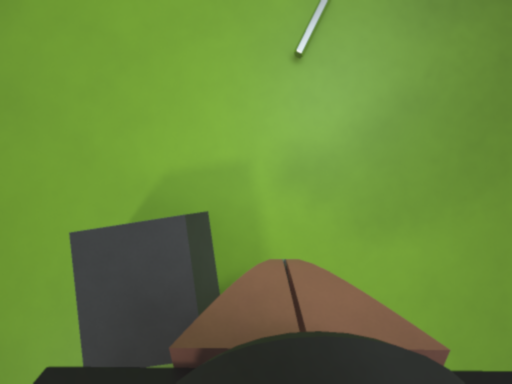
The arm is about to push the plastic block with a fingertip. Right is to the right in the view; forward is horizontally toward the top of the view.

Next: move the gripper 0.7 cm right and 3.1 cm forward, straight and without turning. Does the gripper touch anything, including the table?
No
